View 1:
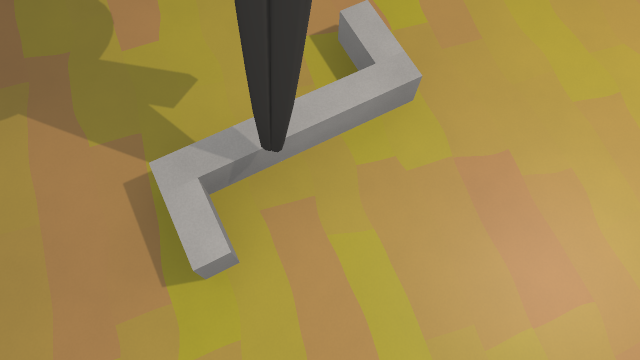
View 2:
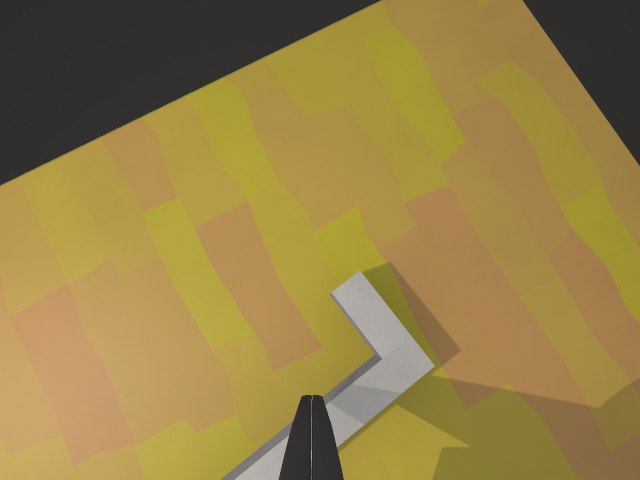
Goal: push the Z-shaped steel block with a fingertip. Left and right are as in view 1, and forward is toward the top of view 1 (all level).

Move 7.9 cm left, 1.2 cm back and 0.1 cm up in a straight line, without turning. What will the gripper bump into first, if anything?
Nothing
